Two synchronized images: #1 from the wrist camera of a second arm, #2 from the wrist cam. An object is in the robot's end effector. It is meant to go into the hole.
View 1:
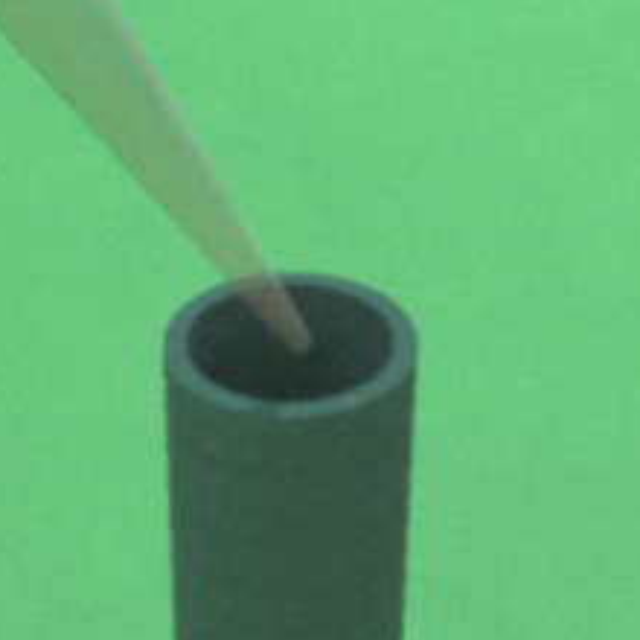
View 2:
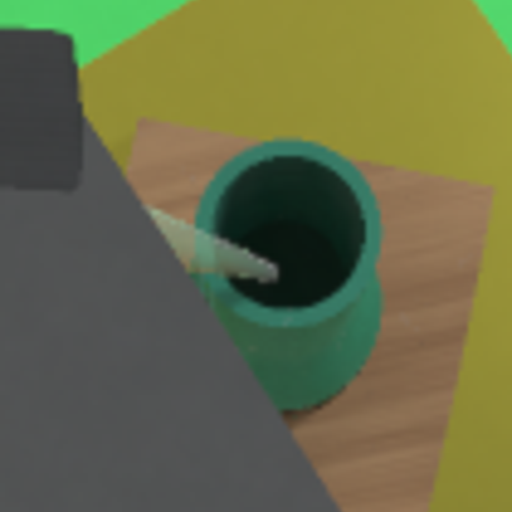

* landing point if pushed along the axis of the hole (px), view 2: (272, 276)
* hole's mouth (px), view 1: (289, 341)
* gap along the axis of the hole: 2.8 mm

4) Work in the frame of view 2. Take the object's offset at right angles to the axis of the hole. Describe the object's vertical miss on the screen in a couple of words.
Too far down

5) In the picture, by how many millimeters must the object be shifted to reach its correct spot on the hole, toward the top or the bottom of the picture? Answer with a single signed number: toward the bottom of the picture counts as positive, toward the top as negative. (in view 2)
-4.2 mm
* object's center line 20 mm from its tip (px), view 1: (168, 162)
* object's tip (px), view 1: (301, 344)
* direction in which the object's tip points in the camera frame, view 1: [0.52, 0.53, 0.68]

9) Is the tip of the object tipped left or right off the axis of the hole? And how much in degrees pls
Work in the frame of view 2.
29° right

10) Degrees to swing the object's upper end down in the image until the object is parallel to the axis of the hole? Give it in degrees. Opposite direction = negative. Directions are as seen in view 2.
+3

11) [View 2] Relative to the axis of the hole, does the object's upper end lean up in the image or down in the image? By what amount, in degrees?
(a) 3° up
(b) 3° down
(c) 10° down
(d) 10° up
a
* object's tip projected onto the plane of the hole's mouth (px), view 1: (300, 376)
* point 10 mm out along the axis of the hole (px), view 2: (289, 216)
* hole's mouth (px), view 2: (288, 232)
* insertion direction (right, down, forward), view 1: [0.07, 0.77, 0.64]
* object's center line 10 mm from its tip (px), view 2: (219, 257)
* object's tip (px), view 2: (272, 272)

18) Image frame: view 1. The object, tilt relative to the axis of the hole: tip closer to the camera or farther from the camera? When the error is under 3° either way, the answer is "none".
farther

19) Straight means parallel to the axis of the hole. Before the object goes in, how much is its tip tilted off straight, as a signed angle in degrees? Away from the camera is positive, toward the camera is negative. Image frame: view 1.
+14°
